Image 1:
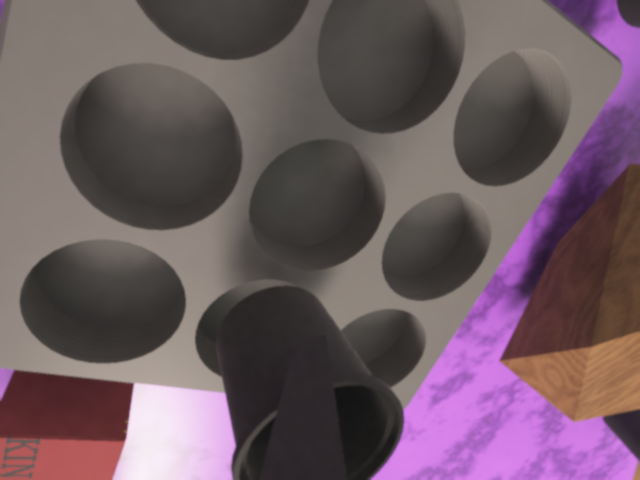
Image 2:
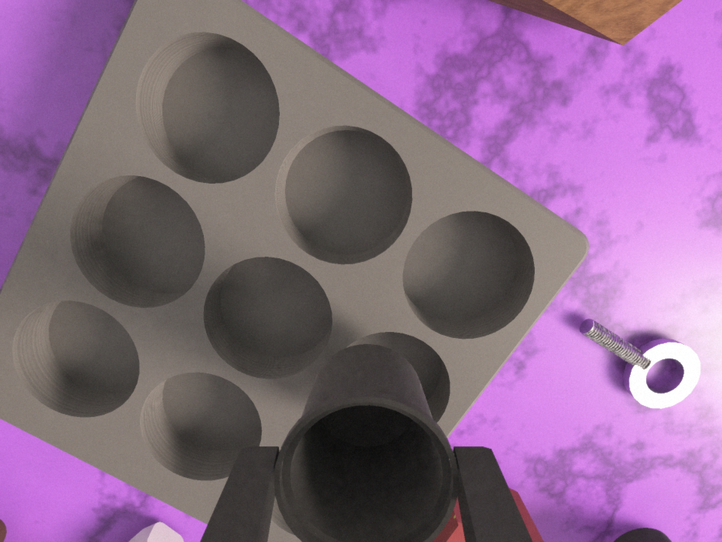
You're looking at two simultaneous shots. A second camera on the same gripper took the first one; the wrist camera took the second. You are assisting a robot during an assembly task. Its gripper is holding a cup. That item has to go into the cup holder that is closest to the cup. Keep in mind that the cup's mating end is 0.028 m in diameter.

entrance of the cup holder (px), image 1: (261, 333)
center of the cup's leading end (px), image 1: (274, 335)
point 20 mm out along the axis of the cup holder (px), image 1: (275, 389)
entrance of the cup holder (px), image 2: (388, 390)
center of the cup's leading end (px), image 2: (367, 397)
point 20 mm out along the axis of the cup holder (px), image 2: (392, 433)
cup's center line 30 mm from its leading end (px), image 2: (366, 468)
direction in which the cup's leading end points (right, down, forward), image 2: [0.01, -0.15, 0.99]
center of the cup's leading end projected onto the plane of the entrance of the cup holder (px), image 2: (367, 380)
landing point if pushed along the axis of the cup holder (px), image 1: (268, 314)
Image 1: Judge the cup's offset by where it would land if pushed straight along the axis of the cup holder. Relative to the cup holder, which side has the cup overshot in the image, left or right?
Right
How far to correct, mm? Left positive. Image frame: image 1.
3.0 mm
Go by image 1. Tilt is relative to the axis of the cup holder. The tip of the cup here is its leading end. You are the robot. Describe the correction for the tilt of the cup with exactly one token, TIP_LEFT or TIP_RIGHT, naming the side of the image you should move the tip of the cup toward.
TIP_RIGHT
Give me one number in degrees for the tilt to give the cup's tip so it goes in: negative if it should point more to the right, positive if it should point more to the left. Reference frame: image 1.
-4°
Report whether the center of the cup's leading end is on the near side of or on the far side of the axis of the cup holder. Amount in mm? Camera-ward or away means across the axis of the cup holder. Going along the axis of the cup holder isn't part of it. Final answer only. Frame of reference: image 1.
near side, 5.8 mm
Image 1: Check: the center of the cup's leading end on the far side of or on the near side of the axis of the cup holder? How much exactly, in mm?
near side, 5.8 mm
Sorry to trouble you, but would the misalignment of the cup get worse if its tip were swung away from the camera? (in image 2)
Yes
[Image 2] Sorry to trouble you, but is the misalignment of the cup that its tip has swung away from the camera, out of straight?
Yes
